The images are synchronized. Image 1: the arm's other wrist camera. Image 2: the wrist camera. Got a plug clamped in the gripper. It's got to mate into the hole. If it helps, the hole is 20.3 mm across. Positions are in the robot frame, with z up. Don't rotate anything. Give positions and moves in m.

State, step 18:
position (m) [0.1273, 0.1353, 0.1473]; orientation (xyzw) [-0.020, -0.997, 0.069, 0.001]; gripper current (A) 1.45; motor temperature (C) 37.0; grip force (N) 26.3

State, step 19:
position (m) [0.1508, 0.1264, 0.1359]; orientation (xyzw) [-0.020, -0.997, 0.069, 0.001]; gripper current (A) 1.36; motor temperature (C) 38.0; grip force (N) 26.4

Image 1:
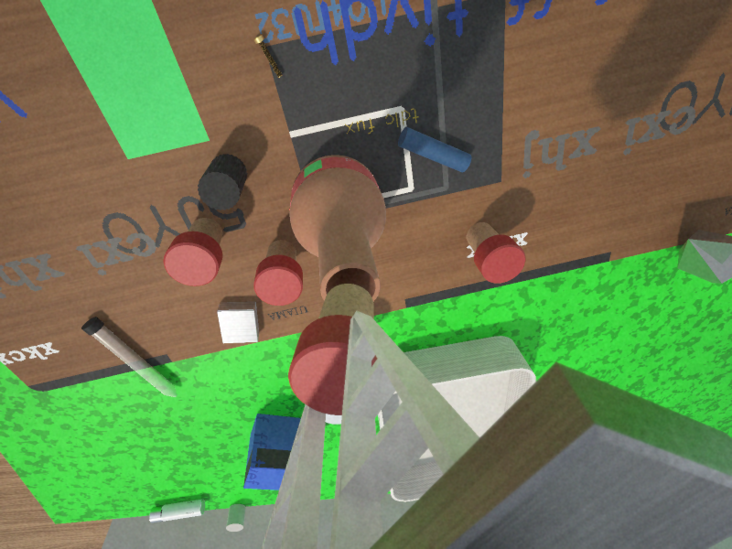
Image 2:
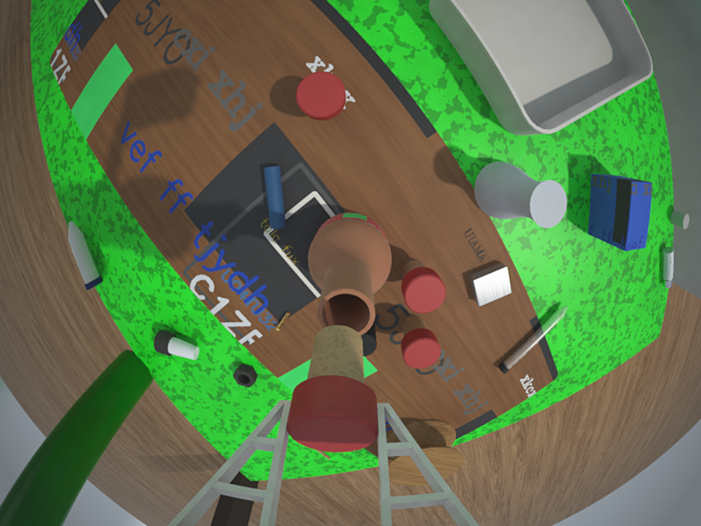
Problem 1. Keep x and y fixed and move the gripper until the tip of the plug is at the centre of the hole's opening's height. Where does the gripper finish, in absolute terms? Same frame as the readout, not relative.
[0.1508, 0.1264, 0.1210]

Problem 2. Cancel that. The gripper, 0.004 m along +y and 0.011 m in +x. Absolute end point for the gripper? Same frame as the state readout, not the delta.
[0.1618, 0.1304, 0.1359]
